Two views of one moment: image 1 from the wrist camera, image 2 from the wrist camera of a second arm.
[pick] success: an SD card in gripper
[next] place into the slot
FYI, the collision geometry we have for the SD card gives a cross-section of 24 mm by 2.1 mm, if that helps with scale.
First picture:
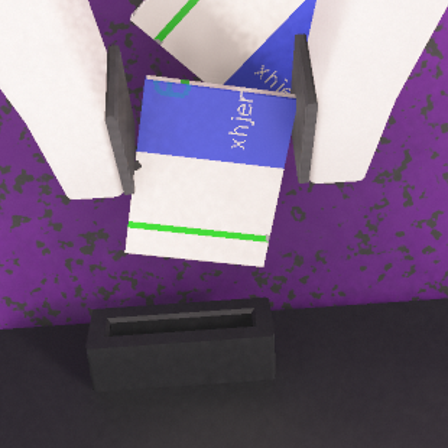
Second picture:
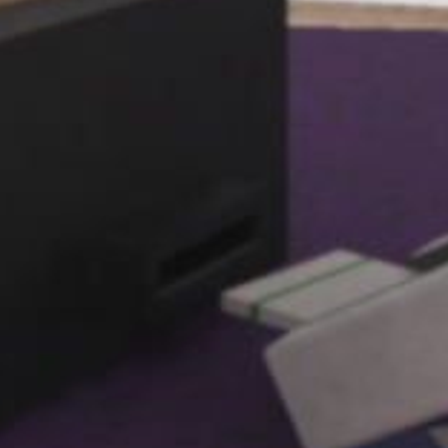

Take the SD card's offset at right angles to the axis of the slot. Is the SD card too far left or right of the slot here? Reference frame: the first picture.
right
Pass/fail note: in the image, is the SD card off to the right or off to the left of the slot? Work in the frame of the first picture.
Off to the right
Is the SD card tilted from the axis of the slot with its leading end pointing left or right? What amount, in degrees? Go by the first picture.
12° left
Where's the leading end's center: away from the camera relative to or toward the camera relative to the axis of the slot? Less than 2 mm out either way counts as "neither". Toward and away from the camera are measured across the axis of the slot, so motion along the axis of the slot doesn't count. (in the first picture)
neither
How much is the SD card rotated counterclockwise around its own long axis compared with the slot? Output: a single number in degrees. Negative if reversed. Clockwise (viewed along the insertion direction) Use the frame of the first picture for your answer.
0
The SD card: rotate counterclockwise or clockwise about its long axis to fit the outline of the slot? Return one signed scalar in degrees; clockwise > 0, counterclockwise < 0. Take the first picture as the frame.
0
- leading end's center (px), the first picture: (194, 257)
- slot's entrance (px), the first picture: (180, 322)
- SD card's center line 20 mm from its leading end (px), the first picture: (211, 155)
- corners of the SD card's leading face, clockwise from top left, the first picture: (125, 246), (262, 260), (263, 267), (124, 253)
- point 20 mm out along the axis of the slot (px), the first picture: (171, 228)
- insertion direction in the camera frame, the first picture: [0.05, 0.90, 0.44]
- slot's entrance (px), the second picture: (212, 252)
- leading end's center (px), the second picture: (281, 278)
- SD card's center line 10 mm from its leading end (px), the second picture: (337, 295)
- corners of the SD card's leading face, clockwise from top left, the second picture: (221, 293), (338, 250), (338, 264), (221, 309)
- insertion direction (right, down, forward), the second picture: [-0.87, -0.03, 0.49]
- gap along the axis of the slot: 13.5 mm
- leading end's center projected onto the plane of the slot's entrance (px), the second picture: (199, 262)
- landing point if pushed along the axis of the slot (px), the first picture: (199, 319)
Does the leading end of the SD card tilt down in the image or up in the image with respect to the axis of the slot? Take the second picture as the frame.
up
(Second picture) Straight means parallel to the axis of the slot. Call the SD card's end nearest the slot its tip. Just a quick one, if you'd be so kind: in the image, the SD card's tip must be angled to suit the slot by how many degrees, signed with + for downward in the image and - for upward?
+4°
